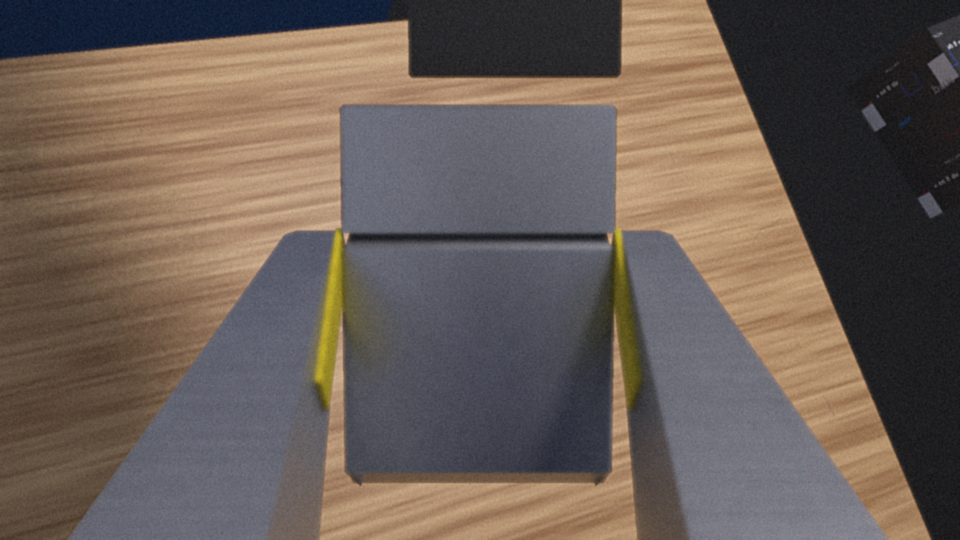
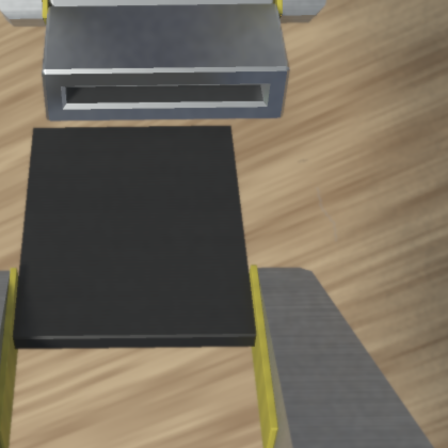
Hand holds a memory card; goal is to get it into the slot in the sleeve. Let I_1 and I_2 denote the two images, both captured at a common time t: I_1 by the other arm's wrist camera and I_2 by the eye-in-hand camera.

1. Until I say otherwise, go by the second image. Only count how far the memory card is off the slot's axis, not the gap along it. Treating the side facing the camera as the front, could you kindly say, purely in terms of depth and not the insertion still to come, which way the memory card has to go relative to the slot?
Toward the front

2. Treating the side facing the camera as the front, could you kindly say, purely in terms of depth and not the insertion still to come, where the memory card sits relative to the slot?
Behind it

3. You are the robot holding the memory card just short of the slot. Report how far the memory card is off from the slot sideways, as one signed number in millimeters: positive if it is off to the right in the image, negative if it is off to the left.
-4 mm
